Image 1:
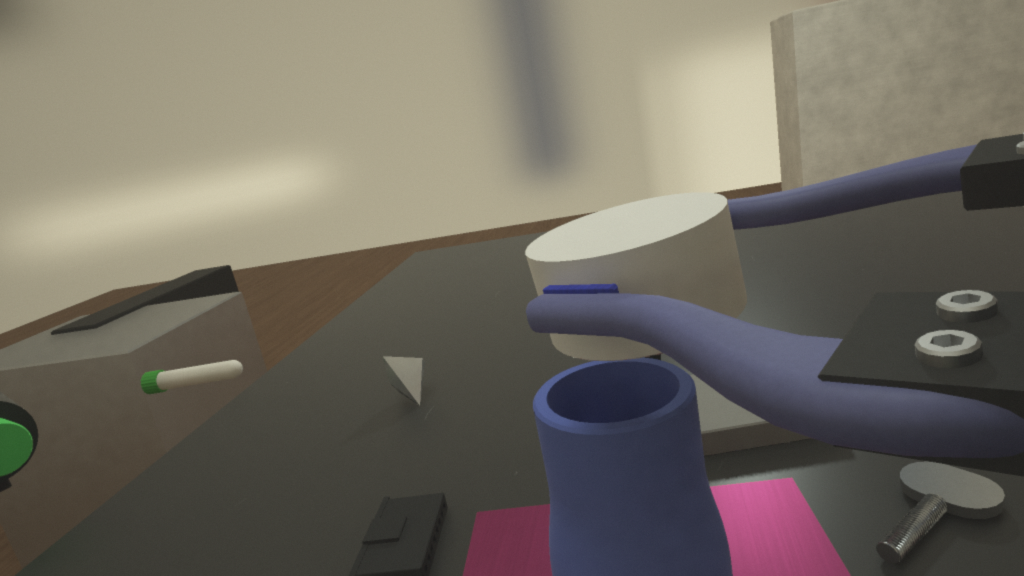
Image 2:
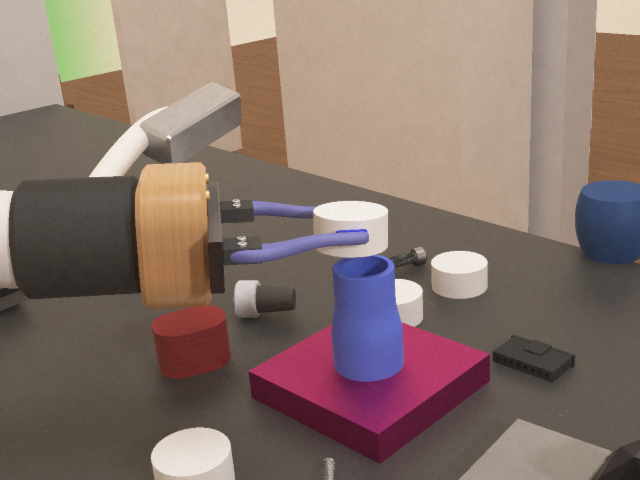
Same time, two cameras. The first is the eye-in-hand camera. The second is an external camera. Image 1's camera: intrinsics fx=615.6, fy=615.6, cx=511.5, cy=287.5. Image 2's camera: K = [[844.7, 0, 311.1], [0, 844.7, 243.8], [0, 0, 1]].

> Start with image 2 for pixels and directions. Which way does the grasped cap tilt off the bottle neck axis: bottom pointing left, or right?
Left
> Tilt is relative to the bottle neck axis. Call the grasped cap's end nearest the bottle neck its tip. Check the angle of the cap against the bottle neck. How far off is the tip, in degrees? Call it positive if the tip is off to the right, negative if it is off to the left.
-3.5°
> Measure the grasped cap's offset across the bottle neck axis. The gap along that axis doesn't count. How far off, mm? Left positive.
5 mm
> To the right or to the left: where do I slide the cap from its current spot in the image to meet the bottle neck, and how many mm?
To the right, 5 mm
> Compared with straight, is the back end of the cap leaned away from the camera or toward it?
Away from the camera
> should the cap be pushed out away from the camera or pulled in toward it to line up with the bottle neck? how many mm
pushed out away from the camera, 6 mm
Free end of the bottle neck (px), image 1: (611, 389)
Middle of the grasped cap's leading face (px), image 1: (645, 315)
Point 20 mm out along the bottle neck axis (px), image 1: (595, 290)
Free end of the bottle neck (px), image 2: (363, 265)
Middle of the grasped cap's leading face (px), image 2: (350, 246)
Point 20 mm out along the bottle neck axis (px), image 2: (360, 228)
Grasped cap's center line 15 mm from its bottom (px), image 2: (350, 216)
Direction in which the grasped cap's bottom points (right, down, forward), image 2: [0.01, 0.95, 0.31]
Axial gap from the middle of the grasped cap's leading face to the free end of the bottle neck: 14 mm
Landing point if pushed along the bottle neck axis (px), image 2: (352, 271)
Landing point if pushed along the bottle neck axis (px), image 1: (654, 382)
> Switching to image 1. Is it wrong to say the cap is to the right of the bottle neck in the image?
No
